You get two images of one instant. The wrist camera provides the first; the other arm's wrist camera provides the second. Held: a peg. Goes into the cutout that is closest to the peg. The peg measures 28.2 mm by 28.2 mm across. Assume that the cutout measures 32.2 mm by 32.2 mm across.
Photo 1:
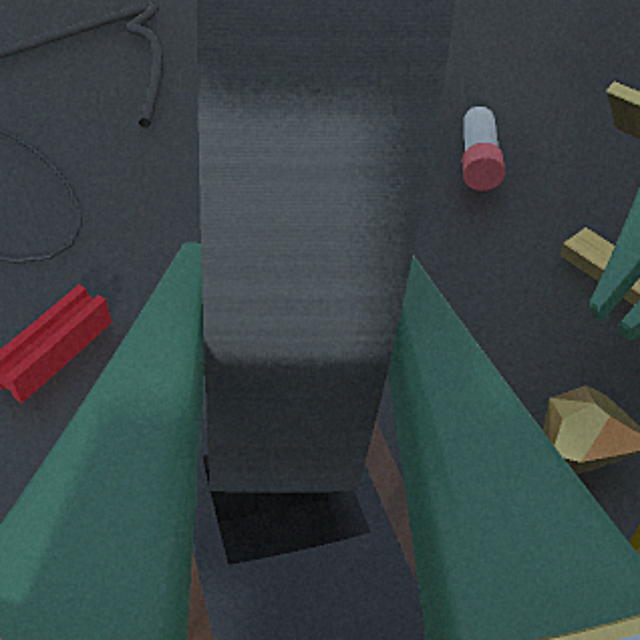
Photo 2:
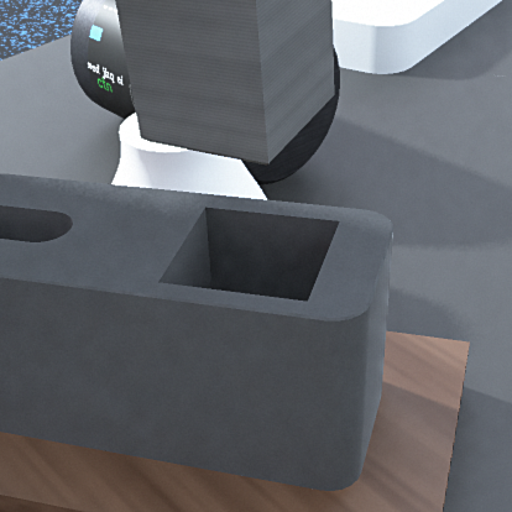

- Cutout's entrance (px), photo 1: (282, 495)
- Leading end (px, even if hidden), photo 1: (282, 438)
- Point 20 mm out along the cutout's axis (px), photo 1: (280, 455)
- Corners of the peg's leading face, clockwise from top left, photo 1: (221, 389), (341, 389), (350, 488), (216, 488)
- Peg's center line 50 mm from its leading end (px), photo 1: (296, 286)
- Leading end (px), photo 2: (239, 121)
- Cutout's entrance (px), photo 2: (252, 250)
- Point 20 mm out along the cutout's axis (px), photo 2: (248, 167)
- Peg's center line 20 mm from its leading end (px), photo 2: (229, 21)
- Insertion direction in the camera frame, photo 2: [0.06, 0.77, 0.64]
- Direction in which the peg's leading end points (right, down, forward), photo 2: [0.10, 0.73, 0.68]
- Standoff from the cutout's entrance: 29.8 mm
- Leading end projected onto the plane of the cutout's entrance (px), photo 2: (245, 250)
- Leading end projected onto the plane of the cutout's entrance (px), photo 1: (285, 499)
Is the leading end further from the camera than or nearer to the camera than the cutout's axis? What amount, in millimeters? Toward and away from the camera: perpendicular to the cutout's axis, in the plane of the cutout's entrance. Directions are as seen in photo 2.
Further, 0.2 mm
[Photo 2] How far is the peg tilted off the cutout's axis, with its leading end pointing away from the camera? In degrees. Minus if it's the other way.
3
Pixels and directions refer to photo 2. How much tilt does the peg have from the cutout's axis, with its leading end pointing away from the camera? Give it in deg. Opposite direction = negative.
3
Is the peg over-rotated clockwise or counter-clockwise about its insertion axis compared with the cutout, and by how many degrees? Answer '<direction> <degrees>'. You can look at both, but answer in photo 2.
clockwise 13
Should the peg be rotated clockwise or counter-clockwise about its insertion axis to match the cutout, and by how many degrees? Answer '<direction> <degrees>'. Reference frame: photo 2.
counter-clockwise 13
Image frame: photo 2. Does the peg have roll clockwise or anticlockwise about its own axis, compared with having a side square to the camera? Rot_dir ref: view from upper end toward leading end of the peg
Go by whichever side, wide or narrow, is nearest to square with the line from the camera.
Clockwise
